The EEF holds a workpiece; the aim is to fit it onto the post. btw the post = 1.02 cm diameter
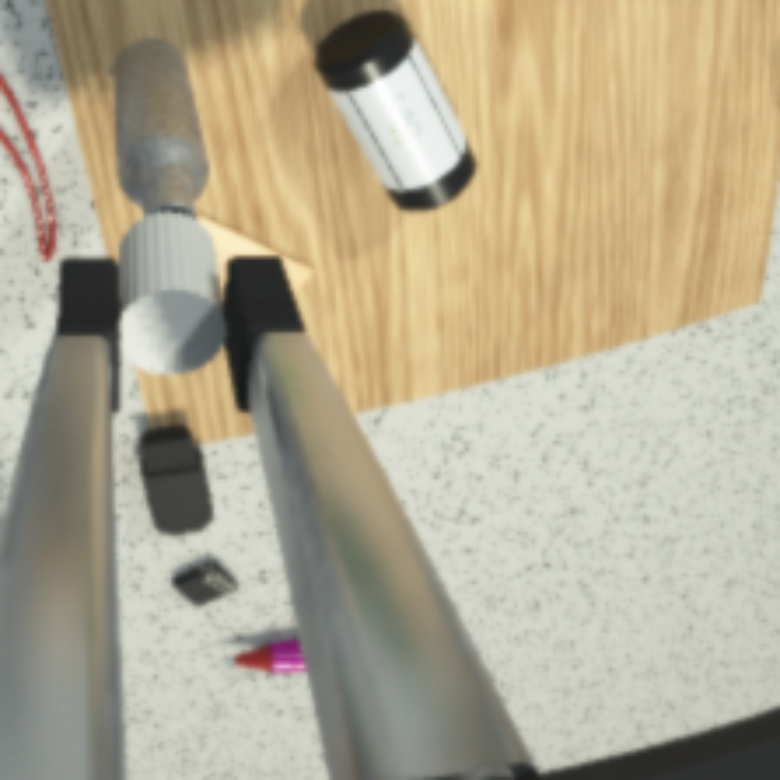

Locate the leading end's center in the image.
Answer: (167,253)
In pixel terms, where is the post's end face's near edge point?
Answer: (168,203)
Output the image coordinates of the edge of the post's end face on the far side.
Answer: (174,249)
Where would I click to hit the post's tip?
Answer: (171,226)
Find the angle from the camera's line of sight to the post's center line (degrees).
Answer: 31 degrees
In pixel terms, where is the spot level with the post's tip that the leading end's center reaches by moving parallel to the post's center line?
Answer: (163,225)
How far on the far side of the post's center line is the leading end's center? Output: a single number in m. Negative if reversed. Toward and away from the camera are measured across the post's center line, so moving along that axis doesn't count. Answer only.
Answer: -0.0006
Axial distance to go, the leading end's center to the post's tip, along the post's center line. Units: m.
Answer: 0.0099 m
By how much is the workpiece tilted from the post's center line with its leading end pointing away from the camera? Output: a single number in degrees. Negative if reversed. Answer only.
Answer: 1
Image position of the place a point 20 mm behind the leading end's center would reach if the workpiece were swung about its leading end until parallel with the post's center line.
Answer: (175,319)
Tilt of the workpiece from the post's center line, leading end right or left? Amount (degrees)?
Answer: right, 2 degrees
